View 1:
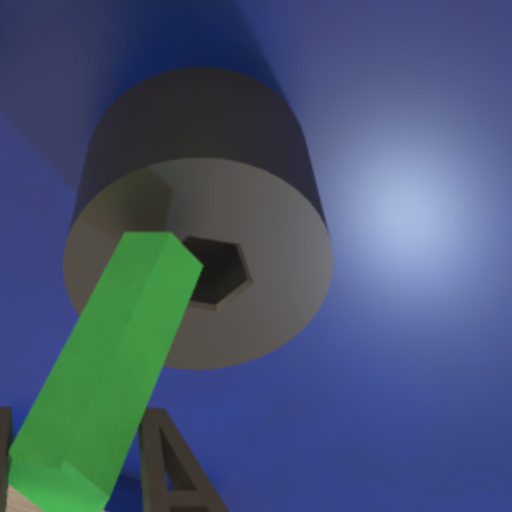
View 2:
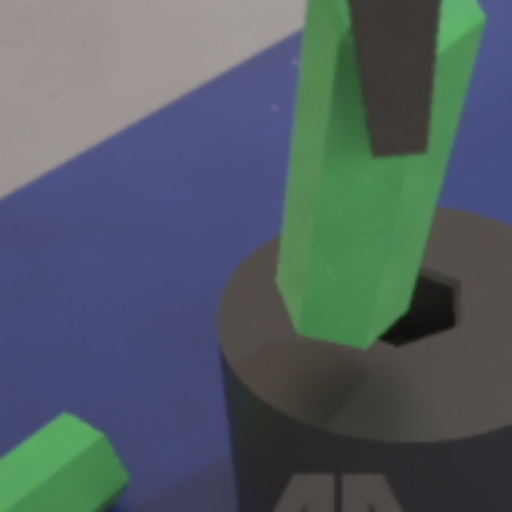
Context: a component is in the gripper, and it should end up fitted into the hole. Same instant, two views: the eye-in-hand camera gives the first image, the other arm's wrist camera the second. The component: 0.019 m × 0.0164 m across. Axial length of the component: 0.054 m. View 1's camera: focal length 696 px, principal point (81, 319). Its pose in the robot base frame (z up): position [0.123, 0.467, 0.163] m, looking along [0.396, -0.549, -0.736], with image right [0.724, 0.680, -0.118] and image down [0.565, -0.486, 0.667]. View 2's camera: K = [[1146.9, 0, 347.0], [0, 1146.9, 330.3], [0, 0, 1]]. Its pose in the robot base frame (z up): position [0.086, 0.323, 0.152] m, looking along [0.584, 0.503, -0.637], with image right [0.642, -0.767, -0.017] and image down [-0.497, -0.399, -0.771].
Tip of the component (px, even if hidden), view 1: (158, 261)
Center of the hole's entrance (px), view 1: (203, 275)
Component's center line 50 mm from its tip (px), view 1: (60, 472)
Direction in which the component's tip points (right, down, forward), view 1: [0.37, -0.71, 0.60]
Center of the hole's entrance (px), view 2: (399, 301)
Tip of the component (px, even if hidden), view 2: (341, 299)
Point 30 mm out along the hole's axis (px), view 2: (401, 128)
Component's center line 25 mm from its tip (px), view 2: (363, 178)
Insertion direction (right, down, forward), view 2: [0.02, 0.77, 0.64]
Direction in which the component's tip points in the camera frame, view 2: [-0.12, 0.58, 0.81]
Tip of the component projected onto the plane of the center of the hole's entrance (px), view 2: (342, 345)
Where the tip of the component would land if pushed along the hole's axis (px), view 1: (160, 236)

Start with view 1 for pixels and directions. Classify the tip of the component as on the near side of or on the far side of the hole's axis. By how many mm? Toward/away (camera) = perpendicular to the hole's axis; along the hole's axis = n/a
Near side, 10 mm

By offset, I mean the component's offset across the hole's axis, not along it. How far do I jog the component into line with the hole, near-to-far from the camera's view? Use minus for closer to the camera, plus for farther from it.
+10 mm

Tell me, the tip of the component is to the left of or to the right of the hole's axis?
Left

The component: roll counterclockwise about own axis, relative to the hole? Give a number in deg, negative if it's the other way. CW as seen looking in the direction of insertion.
24

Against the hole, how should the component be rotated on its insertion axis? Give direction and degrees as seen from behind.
Clockwise 24°

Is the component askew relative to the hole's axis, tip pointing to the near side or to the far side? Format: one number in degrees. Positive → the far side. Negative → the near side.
-6

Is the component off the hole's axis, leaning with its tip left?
No

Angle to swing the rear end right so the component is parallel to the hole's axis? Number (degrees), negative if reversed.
16

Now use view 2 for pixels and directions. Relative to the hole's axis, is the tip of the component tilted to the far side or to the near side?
Far side

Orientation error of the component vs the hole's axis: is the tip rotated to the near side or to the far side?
Far side

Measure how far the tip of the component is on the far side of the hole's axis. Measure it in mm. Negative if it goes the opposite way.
-11

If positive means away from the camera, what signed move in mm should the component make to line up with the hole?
+11 mm
